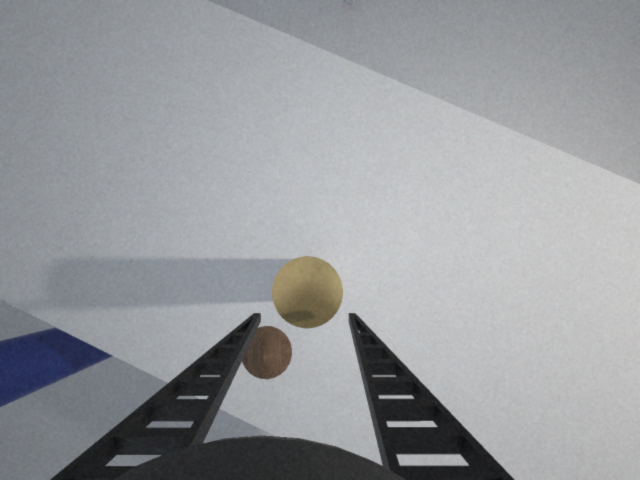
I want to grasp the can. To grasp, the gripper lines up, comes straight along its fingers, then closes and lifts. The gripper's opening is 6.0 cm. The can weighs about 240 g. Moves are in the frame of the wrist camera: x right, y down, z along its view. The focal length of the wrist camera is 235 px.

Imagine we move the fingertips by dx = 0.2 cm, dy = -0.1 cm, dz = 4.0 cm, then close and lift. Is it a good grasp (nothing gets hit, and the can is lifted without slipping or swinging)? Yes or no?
Yes

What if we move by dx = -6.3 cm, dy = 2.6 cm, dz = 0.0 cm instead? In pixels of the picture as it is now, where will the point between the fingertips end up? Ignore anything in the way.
(212, 355)

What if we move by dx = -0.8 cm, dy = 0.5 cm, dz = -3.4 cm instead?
(285, 346)
